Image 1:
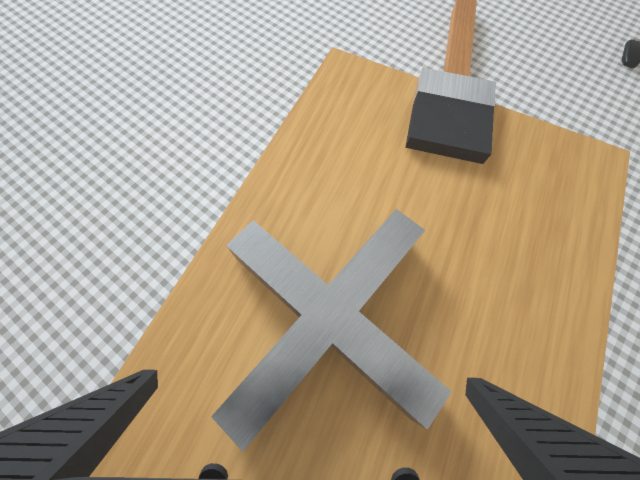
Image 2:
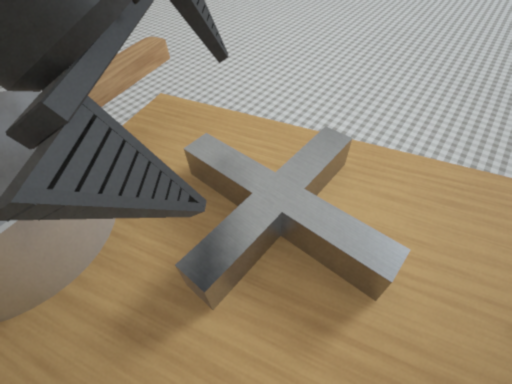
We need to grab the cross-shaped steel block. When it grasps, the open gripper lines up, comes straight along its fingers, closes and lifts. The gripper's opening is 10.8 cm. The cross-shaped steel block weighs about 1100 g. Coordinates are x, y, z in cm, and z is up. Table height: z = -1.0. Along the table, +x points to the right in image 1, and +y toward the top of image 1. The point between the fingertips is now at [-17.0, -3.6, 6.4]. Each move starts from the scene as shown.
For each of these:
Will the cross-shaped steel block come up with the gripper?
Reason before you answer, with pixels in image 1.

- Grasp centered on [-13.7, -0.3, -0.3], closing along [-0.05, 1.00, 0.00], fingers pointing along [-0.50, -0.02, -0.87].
Open fingertips: [360, 231] and [380, 419]
Their height above the table: 0.7 cm
Way in: a finger hits the cross-shaped steel block at [389, 218].
Answer: No

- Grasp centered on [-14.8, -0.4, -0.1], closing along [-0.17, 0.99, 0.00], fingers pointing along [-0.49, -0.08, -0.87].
Open fingertips: [333, 231] and [371, 420]
Their height above the table: 0.9 cm
Way in: clear.
The fingers overlap it by 2.1 cm from their tips.
They meet a corner or a slope.
That's too steep for friction to hold.
Answer: No
